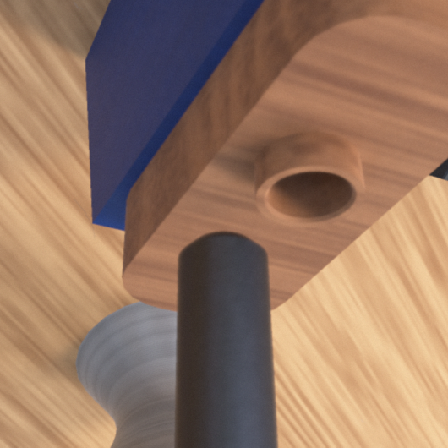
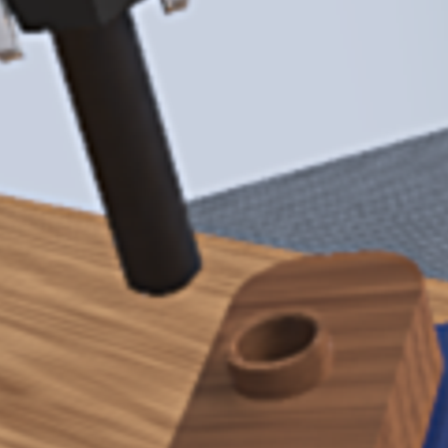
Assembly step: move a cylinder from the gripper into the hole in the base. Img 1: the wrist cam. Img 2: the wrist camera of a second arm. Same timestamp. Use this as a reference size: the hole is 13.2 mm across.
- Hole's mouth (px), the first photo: (310, 198)
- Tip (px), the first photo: (222, 247)
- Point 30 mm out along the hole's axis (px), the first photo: (327, 384)
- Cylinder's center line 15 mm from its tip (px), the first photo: (224, 347)
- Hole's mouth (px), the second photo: (274, 337)
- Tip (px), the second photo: (166, 282)
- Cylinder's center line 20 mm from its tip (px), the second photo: (134, 172)
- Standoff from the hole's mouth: 12.1 mm
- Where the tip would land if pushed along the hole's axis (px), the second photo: (185, 345)
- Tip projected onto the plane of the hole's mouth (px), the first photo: (221, 176)
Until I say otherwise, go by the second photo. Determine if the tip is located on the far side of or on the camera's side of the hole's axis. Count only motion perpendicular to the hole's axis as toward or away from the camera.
Far side
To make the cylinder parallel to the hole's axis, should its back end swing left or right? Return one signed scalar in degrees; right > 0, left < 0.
0
